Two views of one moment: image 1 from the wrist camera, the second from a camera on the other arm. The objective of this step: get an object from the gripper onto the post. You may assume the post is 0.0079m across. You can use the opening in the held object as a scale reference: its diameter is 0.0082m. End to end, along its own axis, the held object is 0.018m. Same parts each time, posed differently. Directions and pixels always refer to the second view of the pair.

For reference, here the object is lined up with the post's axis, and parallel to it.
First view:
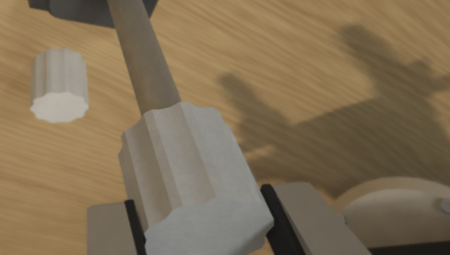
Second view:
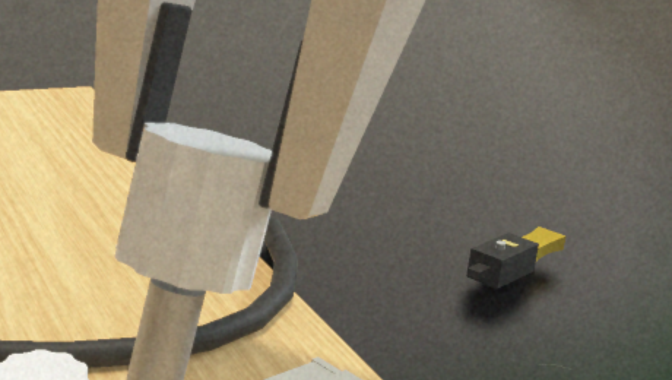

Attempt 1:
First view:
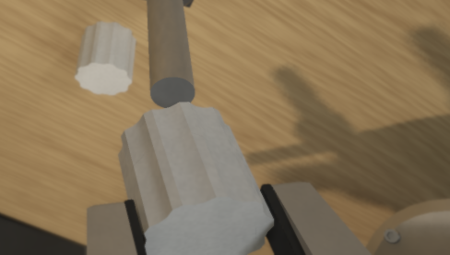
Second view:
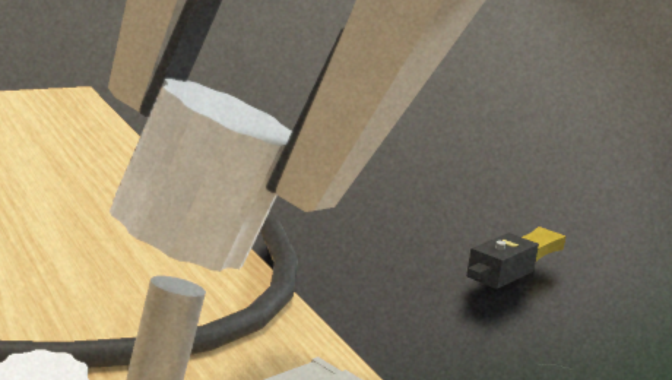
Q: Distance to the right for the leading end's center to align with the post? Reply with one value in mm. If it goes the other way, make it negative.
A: 1.9

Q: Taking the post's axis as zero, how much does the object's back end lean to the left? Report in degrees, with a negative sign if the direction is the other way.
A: -10.4

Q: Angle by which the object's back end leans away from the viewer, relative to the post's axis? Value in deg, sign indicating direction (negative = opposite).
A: -5.1

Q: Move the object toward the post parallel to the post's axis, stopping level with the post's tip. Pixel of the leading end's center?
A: (163, 289)

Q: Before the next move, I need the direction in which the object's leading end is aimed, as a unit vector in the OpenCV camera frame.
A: [-0.39, 0.86, 0.32]

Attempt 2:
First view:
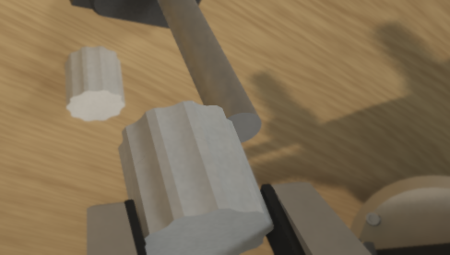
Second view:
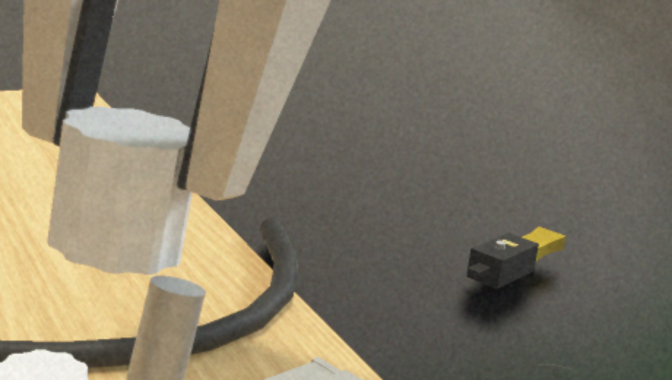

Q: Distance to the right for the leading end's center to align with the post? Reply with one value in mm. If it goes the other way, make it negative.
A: 9.9

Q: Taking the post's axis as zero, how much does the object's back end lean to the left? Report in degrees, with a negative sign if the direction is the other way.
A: 3.6

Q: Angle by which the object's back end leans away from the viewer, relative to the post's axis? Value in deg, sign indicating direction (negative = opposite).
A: -6.8

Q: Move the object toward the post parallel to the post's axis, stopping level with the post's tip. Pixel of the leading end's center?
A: (112, 256)

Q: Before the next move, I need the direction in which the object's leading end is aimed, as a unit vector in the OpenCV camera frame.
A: [-0.16, 0.92, 0.35]

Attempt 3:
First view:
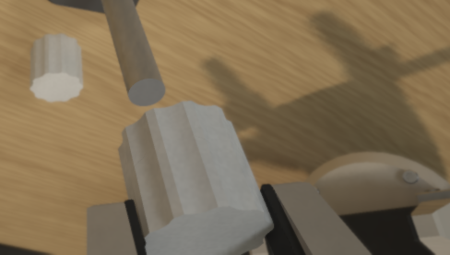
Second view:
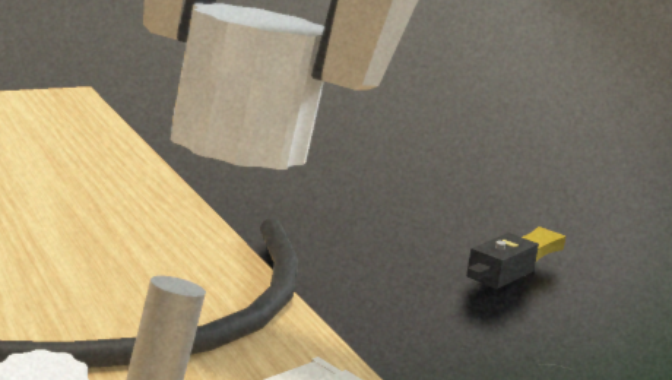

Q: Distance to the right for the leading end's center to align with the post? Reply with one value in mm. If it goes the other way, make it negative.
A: -3.3

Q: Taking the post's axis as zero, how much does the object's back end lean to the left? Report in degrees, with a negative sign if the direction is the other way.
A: 2.7

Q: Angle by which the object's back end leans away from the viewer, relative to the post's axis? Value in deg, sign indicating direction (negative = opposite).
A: -5.8

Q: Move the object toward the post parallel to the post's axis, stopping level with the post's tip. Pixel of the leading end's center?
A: (204, 277)

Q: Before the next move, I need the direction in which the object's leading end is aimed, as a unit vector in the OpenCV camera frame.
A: [-0.17, 0.93, 0.33]

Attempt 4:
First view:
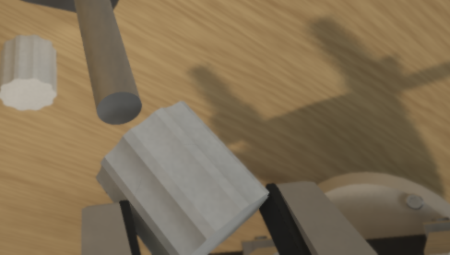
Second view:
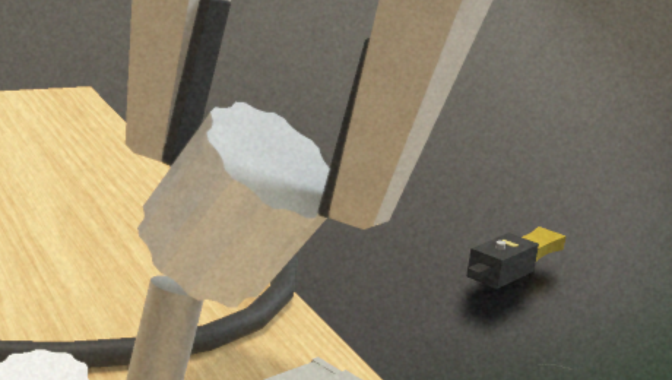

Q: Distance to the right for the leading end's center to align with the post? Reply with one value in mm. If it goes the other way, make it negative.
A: -1.9

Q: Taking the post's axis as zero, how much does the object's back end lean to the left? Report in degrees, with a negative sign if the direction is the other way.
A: -19.3

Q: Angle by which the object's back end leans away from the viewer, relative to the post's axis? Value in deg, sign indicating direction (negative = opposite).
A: -25.3

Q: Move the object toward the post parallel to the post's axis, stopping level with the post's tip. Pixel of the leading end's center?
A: (190, 294)

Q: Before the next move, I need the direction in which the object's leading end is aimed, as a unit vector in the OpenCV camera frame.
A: [-0.48, 0.63, 0.60]

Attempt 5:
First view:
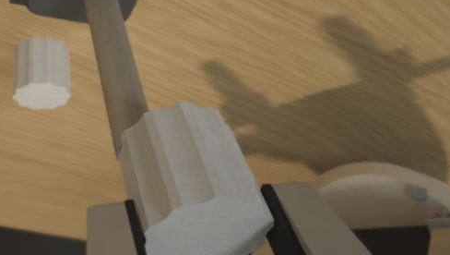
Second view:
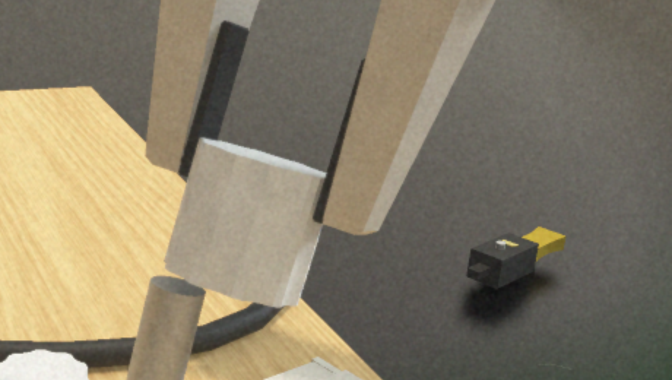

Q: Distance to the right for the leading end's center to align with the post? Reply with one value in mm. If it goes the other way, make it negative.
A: -6.8

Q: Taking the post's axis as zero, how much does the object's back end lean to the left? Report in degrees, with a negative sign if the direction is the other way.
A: -2.3

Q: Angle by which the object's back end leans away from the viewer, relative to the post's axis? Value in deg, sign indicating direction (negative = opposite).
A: 4.6

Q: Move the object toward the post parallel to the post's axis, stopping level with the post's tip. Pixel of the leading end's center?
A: (226, 295)

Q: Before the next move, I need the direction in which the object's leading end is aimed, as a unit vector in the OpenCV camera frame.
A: [-0.27, 0.95, 0.16]
